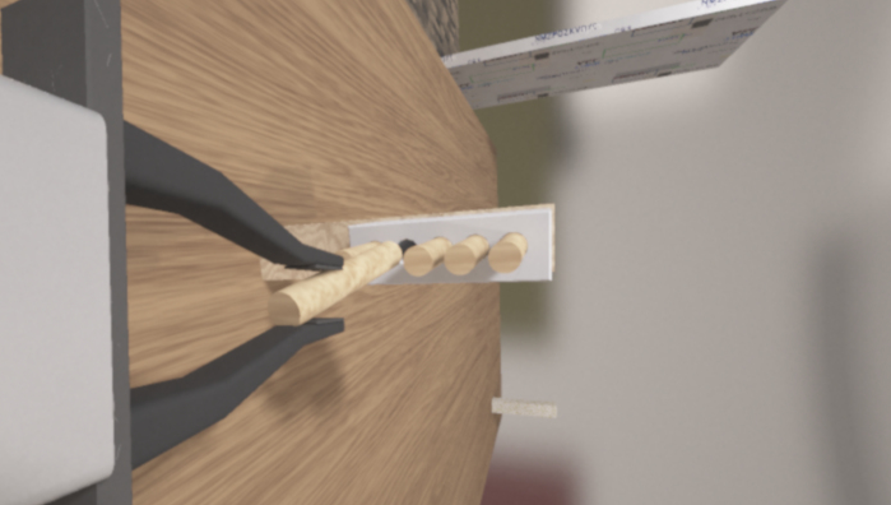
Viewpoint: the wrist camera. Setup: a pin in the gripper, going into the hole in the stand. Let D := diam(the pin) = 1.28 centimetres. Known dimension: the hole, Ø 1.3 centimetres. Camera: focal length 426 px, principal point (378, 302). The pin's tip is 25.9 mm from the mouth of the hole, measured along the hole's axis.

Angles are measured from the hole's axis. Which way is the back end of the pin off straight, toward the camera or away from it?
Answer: Away from the camera, by 7°.
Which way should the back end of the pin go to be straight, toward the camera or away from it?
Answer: Toward the camera, by 7°.
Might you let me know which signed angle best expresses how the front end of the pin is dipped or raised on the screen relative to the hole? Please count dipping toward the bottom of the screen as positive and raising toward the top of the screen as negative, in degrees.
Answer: -4°
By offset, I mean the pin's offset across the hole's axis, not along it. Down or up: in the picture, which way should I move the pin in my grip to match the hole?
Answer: down
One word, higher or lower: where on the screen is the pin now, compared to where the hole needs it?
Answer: higher
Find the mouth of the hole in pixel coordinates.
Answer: (406, 251)
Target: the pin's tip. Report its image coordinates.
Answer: (389, 254)
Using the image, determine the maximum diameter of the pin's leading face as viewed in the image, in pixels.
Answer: 27 px
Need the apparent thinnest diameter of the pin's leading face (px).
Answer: 24 px
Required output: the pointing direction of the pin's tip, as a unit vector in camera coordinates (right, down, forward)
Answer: [0.44, -0.32, 0.84]
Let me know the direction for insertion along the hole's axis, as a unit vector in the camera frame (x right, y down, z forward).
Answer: [0.36, -0.22, 0.91]
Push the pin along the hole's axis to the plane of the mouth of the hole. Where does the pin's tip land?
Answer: (406, 248)
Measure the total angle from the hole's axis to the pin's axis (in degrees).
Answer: 8°
